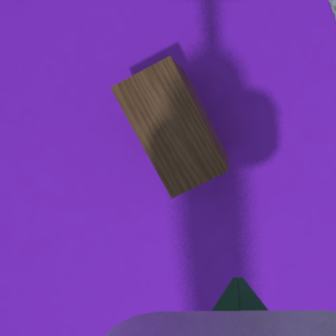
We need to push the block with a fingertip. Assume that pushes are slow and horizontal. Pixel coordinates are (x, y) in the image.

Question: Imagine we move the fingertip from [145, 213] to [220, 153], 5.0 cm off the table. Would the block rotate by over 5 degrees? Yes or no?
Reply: Yes
